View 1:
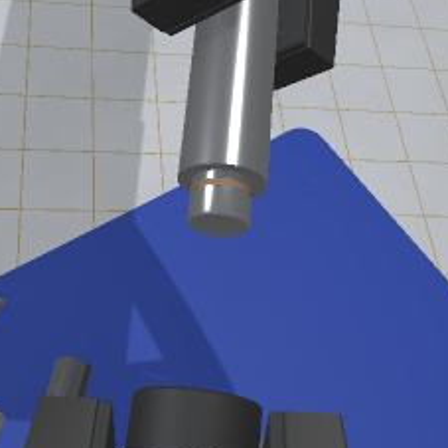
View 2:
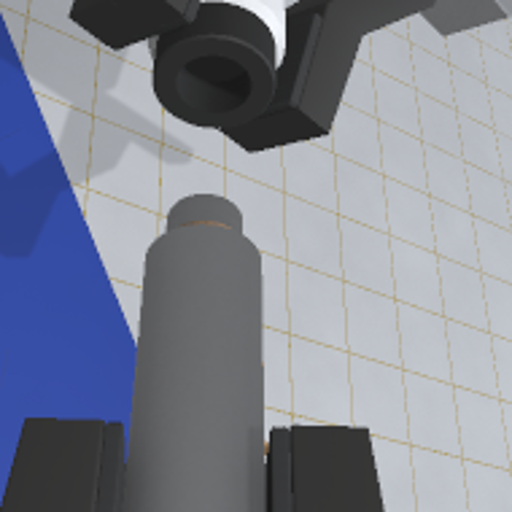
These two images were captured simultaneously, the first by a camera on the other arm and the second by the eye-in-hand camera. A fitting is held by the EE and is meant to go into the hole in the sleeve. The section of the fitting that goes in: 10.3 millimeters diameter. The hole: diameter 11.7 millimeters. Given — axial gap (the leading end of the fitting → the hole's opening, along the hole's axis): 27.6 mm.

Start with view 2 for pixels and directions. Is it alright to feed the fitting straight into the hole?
Yes. It's lined up and straight, so push it straight in.
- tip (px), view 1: [218, 225]
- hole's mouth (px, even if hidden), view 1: [197, 399]
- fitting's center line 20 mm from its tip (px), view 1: [228, 118]
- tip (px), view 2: [205, 218]
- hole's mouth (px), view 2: [213, 85]
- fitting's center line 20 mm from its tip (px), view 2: [200, 343]
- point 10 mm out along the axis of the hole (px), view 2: [210, 129]
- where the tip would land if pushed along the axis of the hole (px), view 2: [213, 84]
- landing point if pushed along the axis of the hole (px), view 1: [198, 399]

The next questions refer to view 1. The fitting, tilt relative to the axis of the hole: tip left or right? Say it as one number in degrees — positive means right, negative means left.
1

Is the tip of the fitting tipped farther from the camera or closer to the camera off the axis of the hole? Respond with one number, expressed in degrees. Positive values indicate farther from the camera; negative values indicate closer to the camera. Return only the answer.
0
